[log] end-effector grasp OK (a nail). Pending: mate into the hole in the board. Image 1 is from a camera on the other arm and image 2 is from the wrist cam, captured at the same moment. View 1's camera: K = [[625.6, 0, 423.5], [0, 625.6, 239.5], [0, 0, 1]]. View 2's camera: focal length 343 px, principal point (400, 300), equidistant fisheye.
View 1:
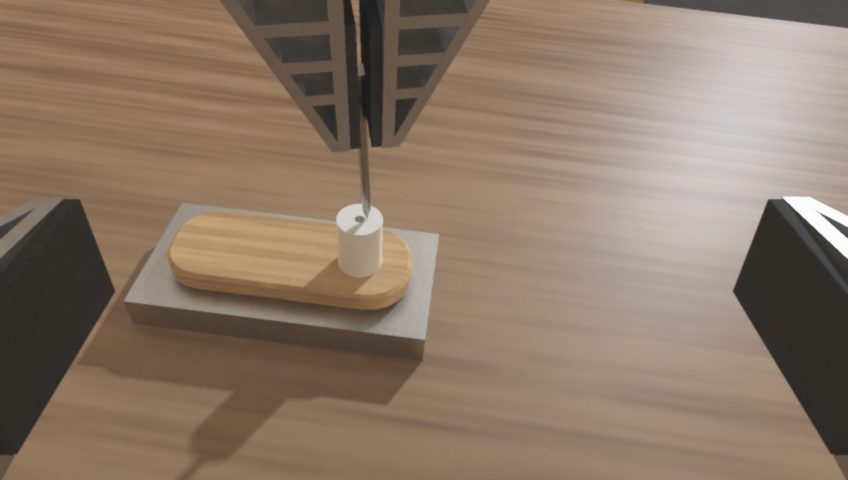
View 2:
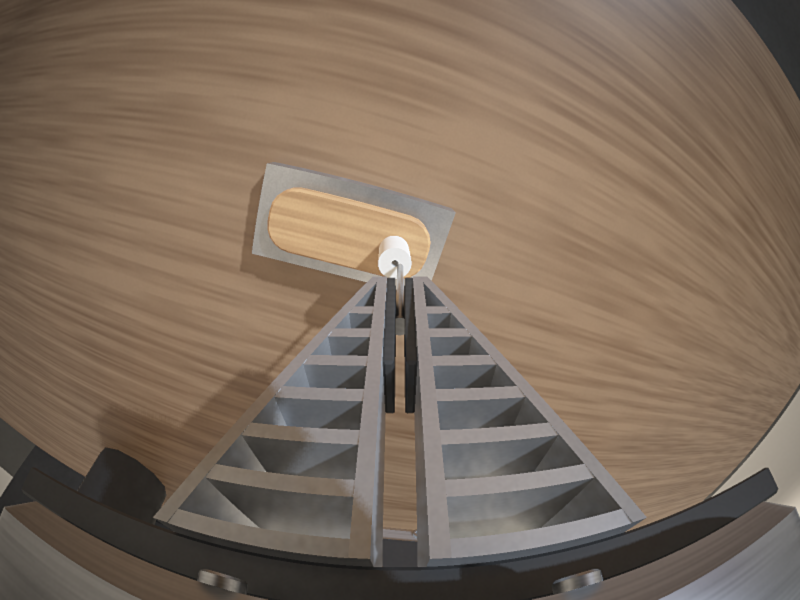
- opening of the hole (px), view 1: (359, 219)
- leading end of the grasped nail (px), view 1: (367, 217)
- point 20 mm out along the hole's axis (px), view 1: (359, 147)
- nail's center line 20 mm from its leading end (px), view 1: (363, 147)
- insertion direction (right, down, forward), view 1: [-0.07, 0.71, 0.70]
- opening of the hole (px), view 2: (394, 263)
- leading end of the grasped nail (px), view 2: (400, 263)
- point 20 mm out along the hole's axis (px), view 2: (397, 289)
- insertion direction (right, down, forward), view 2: [-0.04, -0.44, 0.90]
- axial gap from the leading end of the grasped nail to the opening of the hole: 0.2 mm
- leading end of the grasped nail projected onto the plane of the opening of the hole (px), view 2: (400, 263)
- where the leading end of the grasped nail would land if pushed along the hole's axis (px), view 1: (367, 218)
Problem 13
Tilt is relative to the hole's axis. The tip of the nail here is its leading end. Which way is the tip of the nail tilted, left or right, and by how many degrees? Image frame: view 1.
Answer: Right, 2.5 degrees
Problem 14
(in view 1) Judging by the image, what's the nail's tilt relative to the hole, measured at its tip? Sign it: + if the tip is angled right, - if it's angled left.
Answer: 2.5°
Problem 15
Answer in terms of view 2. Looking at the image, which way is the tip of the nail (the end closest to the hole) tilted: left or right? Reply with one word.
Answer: right
